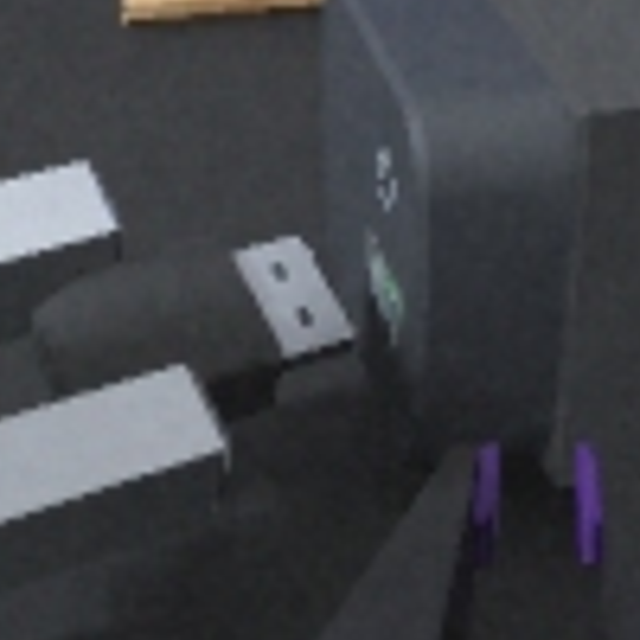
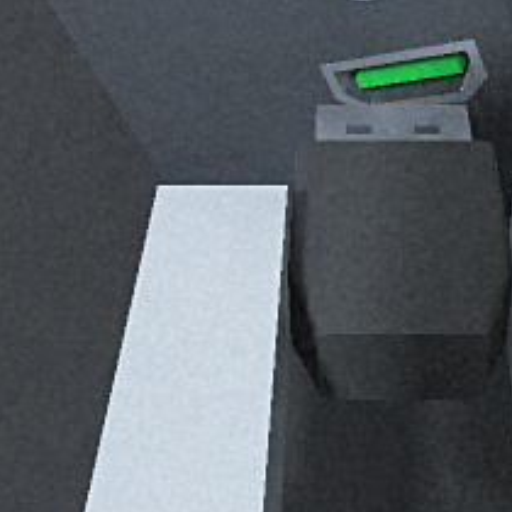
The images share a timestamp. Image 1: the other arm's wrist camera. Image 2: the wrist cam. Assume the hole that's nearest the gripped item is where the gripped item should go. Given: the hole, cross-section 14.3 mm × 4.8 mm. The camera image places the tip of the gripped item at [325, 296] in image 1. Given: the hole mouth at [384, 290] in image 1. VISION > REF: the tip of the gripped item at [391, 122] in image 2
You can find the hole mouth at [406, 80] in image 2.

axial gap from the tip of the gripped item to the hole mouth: 6 mm
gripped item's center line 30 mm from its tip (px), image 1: [54, 377]
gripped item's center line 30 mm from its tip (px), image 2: [402, 364]
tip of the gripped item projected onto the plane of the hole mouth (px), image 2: [406, 80]
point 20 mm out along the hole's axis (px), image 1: [196, 312]
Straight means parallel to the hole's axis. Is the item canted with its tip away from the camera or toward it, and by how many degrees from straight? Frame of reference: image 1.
Tip away from the camera, 14°
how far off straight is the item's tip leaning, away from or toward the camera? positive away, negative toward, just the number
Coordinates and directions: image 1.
+14°
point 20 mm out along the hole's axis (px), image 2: [354, 224]
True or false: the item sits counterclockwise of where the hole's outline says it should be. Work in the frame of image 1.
False.
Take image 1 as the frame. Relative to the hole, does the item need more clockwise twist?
No.
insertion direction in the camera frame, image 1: [0.96, -0.13, 0.27]
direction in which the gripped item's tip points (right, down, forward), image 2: [0.00, -0.61, 0.79]
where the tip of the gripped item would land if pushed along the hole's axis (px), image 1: [384, 290]
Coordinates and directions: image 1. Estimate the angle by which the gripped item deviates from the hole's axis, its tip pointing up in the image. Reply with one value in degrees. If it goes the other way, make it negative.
9
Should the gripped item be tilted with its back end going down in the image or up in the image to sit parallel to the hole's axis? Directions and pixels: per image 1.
up
